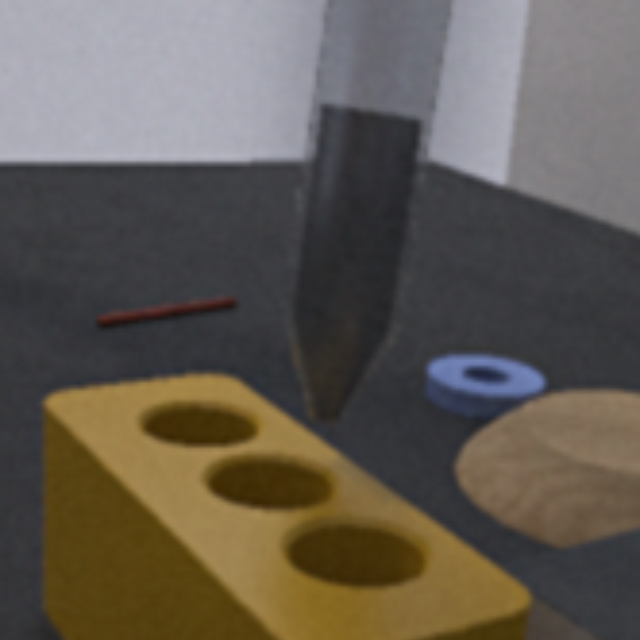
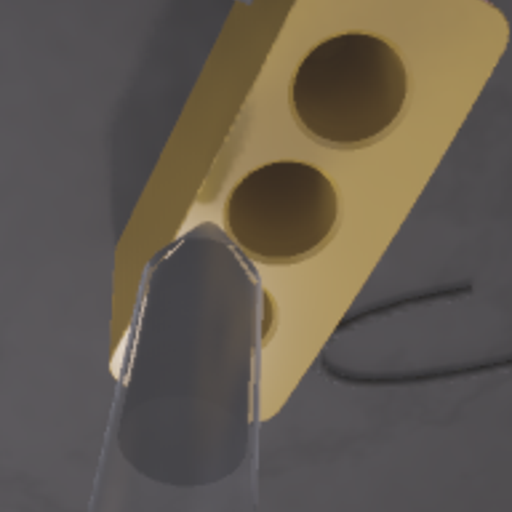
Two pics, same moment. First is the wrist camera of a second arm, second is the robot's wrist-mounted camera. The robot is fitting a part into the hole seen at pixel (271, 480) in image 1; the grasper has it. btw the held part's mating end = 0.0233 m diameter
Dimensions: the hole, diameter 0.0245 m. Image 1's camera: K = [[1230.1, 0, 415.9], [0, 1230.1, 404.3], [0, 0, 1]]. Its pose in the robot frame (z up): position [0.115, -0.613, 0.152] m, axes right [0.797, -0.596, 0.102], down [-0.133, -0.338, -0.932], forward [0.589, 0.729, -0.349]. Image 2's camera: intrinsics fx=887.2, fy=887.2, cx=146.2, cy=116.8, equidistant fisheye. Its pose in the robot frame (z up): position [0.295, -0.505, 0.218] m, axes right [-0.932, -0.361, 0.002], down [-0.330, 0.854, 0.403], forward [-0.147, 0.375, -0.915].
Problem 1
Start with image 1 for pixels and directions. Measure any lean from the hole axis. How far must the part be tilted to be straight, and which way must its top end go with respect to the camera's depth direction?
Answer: 6 degrees, top end toward the camera
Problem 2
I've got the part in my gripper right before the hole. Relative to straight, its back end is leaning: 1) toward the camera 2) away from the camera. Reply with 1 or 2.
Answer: 2
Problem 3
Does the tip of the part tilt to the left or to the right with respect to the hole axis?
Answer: Left
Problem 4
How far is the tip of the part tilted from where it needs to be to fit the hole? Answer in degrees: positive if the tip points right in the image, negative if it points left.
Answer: -4°
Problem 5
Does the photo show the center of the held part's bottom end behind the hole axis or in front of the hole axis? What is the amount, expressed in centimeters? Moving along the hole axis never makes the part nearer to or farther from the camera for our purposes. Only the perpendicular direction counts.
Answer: Behind, 1.41 cm
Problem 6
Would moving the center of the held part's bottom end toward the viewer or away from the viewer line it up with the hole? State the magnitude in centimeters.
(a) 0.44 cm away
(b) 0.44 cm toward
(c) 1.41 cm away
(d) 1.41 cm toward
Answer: d
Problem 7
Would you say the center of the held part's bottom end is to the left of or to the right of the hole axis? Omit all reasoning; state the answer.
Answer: Right
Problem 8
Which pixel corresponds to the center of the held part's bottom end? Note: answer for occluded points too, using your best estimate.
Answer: (325, 421)
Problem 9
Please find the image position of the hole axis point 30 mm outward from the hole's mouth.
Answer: (281, 333)
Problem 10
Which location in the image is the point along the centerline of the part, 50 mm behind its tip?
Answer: (362, 176)
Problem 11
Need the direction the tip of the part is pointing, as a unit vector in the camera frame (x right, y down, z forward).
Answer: [-0.16, 0.96, 0.25]
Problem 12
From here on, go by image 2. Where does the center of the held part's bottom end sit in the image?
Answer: (207, 233)
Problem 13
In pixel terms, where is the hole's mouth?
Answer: (283, 214)
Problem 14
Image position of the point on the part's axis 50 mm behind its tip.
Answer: (188, 390)
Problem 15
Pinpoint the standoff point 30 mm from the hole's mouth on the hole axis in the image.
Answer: (305, 292)
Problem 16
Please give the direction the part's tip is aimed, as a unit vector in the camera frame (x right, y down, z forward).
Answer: [0.12, -0.40, 0.91]
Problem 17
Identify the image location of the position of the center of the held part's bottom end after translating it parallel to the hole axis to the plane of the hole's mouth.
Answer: (205, 215)
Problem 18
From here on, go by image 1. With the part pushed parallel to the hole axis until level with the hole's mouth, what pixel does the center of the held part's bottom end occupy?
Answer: (322, 455)
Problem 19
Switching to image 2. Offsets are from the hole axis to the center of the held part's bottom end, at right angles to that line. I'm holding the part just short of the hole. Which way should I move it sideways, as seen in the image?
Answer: Right.
